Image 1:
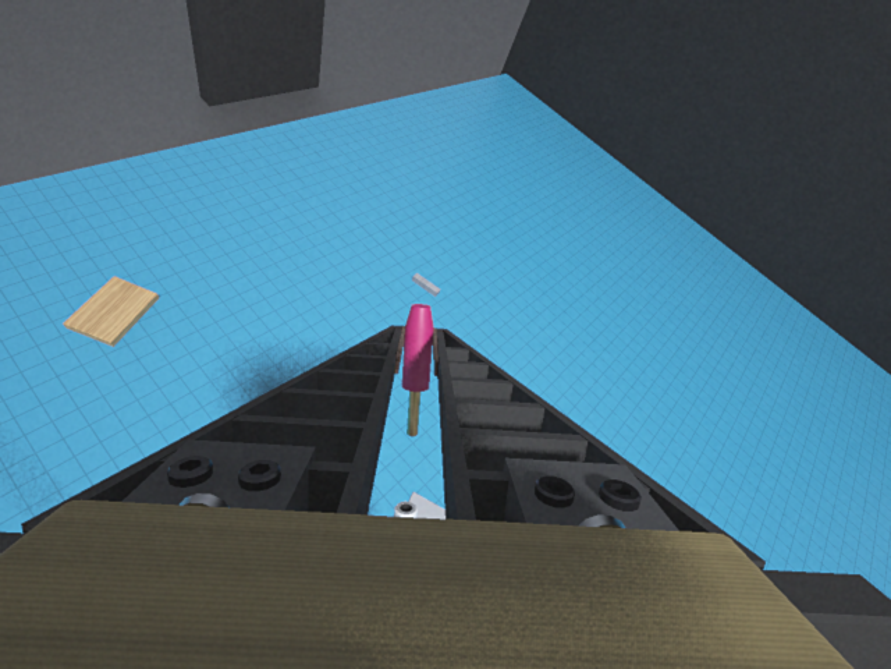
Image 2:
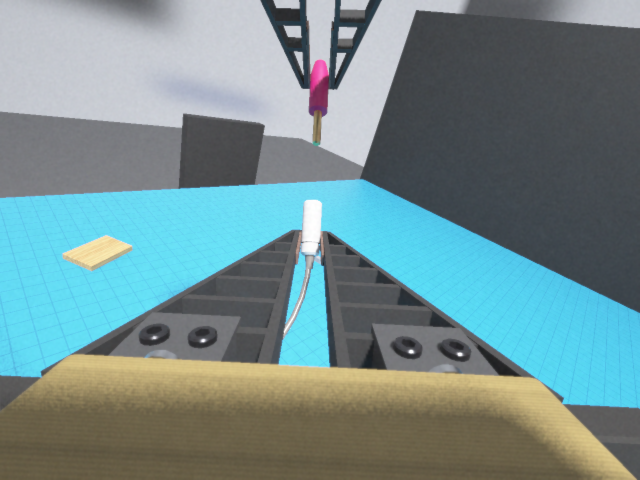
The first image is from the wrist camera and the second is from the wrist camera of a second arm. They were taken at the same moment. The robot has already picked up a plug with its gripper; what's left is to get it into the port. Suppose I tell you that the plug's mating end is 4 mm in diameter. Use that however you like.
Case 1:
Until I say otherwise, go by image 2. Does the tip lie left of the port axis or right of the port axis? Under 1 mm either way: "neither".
neither
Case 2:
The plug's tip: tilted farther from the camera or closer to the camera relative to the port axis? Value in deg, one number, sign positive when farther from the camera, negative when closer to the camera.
0
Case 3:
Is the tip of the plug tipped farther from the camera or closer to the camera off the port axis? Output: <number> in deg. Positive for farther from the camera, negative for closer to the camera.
0
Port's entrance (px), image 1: (406, 507)
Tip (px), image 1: (412, 434)
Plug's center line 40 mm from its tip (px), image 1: (419, 323)
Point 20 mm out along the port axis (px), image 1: (409, 459)
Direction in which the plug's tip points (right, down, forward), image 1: [-0.07, 0.96, 0.26]
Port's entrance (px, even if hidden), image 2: (312, 202)
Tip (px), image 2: (316, 144)
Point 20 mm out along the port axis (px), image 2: (314, 162)
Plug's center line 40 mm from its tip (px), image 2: (319, 73)
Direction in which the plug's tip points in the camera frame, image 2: [-0.05, 0.97, -0.23]
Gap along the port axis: 29.7 mm
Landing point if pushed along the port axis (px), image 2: (313, 202)
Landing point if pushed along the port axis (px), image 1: (407, 508)
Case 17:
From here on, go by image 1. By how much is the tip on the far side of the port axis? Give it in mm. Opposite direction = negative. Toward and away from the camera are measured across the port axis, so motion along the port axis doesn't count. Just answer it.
0.0
